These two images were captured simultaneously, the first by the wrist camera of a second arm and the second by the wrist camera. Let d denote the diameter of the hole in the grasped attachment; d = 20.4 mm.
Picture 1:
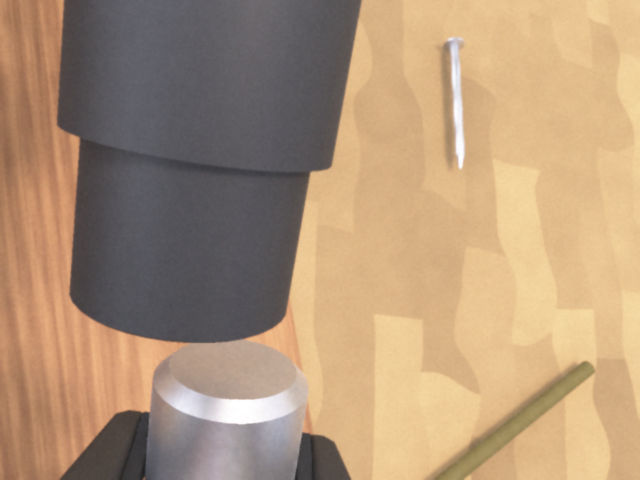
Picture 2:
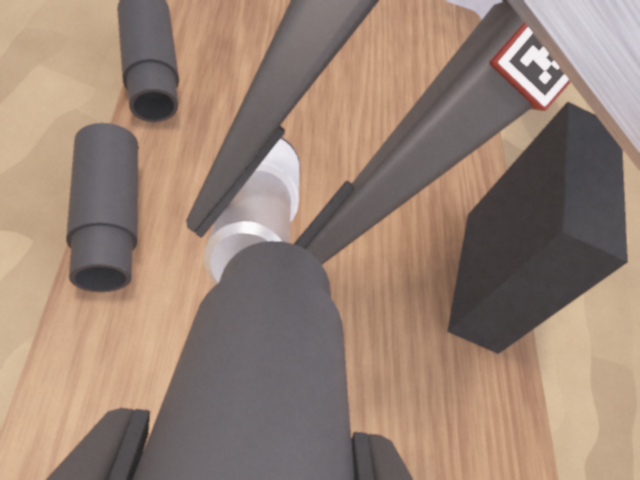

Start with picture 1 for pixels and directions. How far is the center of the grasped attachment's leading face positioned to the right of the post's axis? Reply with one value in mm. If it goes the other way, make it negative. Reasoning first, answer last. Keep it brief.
Leading end at (182, 297), post at (234, 366)
Gap along the axis ≈ 10.1 mm
Pushed straight on, it lands at (175, 373)
Its miss has a component of 57.5 px left
Scale that way ≈ 8.03 px/mm
Offset = 57.5 / 8.03 = 7.2 mm
Final answer: -7.2

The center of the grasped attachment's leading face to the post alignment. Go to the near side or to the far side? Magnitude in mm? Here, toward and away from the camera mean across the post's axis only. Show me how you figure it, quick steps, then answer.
Picture 1: leading end at (182, 297), post at (234, 366)
Picture 2: leading end at (275, 291), post at (245, 264)
Let g be the gap along the axis, d the offset away from picture 1's camera, and s the offset to the right in picture 1
s ≈ -7.2 mm
In picture 1 it looks 7.4 mm out along the axis: 0.88 g + 0.47 d + 0.02 s = 7.4
In picture 2 it looks 4.6 mm out along the axis: 0.44 g + 0.83 d - 0.35 s = 4.6
Solving: g = 10.1 mm, d = -2.8 mm
Final answer: 2.8 mm to the far side

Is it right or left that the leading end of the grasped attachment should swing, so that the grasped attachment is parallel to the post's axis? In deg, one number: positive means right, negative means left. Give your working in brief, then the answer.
Leading end at (182, 297)
30 mm back along its center line: (214, 33)
If it were straight, that would be at (207, 32)
The difference has a component of 7.4 px right
At about 9.74 px/mm, that's 7.4 / 9.74 = 0.8 mm
Its rear end leans asin(0.8 / 30) = 2° that way, so its leading end points left
Final answer: 2
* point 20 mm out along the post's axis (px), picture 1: (252, 217)
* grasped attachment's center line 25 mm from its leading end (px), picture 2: (266, 354)
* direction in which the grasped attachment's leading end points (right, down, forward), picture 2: [-0.01, -0.39, 0.92]
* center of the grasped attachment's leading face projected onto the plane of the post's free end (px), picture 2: (276, 271)
